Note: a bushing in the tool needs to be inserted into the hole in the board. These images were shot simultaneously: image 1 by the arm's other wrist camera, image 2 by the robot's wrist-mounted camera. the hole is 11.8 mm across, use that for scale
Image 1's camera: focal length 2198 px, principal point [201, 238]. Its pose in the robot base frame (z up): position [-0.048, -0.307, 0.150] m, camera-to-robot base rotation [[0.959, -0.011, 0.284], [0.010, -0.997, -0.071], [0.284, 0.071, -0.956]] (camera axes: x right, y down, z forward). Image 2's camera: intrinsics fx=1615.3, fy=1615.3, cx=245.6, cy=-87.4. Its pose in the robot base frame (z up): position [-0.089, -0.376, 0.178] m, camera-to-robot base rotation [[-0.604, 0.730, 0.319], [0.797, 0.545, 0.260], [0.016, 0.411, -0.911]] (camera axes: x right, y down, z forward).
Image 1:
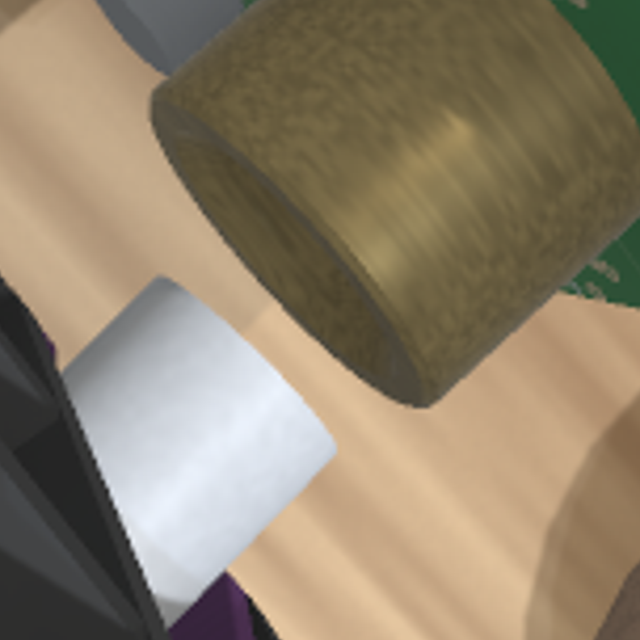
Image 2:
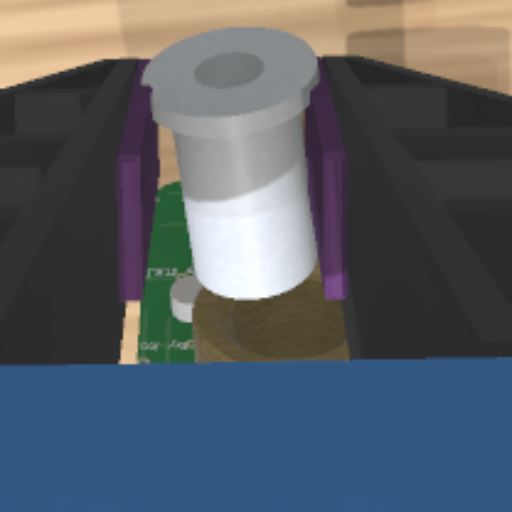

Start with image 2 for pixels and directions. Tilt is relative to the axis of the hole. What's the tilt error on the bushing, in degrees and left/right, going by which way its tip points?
4° right

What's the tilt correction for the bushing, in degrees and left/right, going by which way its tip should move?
4° left

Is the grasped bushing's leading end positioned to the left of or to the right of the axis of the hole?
Left

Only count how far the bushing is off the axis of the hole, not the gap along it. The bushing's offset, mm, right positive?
-3 mm

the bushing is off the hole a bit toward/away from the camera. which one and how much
away, 2 mm

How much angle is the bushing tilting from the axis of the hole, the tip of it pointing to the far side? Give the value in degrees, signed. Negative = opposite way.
0
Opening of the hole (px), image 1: [283, 255]
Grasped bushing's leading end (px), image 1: [245, 364]
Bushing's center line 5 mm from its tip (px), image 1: [167, 444]
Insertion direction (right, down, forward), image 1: [0.74, -0.65, 0.17]
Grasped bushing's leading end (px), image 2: [255, 259]
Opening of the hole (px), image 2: [292, 306]
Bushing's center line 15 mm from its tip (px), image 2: [236, 121]
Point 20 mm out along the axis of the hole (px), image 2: [283, 119]
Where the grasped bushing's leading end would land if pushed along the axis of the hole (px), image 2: [257, 296]
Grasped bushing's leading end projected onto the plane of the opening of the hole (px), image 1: [312, 304]
